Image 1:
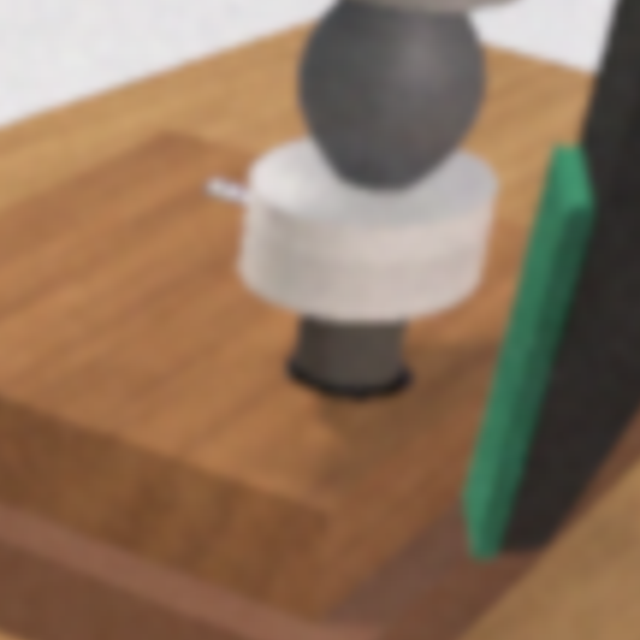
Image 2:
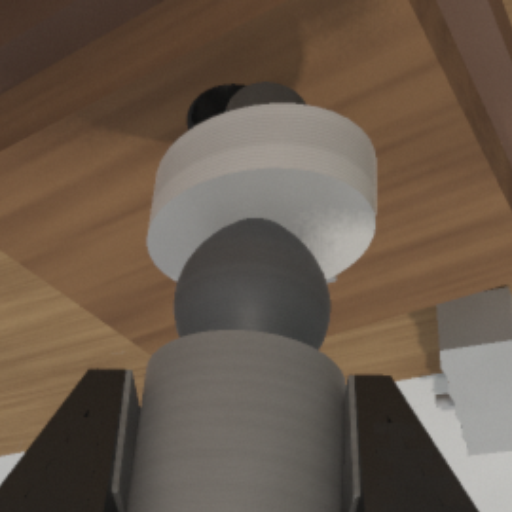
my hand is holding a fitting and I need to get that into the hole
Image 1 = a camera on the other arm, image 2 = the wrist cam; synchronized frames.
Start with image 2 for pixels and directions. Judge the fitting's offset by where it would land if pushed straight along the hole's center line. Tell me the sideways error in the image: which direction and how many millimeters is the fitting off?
Right, 4.7 mm
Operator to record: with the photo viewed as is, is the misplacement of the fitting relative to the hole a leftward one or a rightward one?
Rightward
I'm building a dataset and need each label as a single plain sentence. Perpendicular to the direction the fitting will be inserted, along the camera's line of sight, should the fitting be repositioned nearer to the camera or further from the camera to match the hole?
It should be repositioned further from the camera.
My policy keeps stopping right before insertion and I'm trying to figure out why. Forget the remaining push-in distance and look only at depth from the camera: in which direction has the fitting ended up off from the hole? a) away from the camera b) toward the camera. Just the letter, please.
b
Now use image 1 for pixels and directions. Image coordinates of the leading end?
(345, 364)
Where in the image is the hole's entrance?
(348, 371)
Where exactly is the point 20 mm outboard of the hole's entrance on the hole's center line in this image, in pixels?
(367, 214)
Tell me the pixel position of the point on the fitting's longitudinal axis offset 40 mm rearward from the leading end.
(400, 18)
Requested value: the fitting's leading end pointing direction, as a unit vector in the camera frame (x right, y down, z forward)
[-0.07, 0.86, 0.50]
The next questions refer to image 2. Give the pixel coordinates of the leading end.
(268, 114)
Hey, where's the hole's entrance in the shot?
(236, 124)
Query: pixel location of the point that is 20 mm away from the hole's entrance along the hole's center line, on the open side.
(231, 228)
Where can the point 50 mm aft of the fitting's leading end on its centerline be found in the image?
(242, 424)
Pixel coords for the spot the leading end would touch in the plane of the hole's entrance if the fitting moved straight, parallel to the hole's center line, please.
(269, 89)
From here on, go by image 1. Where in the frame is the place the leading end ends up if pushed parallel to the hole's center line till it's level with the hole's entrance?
(341, 403)
